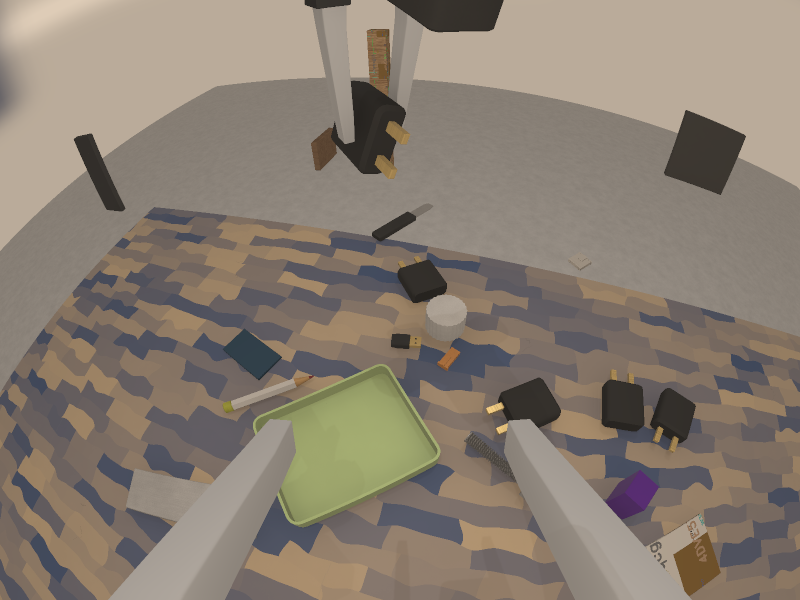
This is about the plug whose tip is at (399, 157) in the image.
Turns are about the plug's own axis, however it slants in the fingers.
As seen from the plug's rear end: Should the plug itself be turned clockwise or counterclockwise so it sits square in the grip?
Clockwise

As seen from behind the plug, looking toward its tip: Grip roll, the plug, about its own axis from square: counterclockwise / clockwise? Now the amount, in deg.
17.9° counterclockwise

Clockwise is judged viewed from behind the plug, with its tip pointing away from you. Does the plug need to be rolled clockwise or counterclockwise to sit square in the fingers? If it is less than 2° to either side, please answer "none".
Clockwise
